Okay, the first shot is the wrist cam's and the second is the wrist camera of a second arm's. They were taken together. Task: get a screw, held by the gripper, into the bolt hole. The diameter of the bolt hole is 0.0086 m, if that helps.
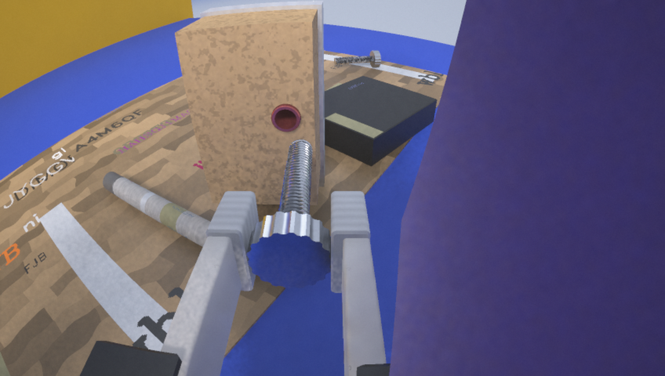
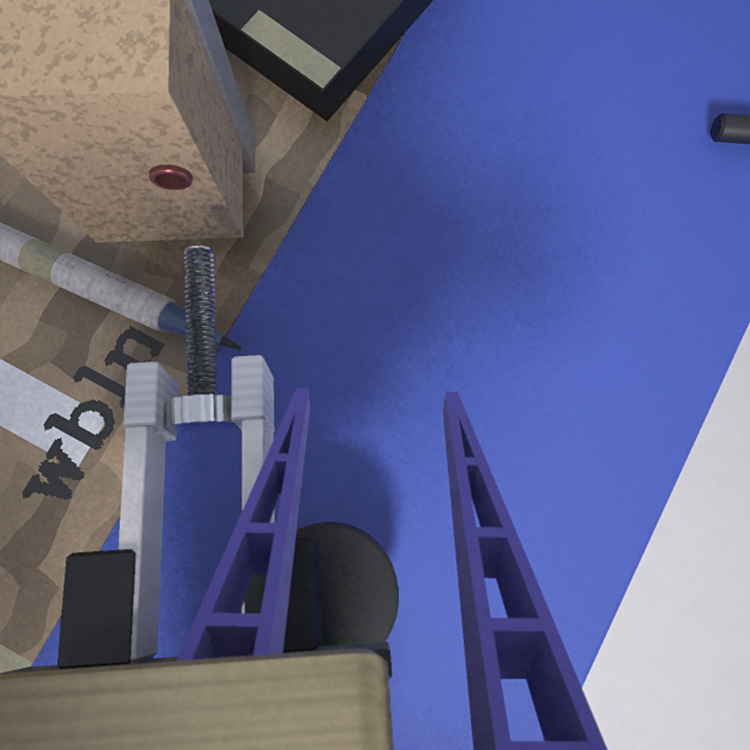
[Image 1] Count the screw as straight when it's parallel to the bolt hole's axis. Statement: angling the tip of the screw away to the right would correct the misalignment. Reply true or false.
true
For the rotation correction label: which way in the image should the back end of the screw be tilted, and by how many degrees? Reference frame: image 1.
Left, 2°
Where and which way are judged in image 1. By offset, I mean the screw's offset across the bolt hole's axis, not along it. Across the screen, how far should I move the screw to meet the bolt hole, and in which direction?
7.7 mm to the left
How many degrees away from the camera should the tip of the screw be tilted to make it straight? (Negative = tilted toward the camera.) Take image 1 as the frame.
-2°
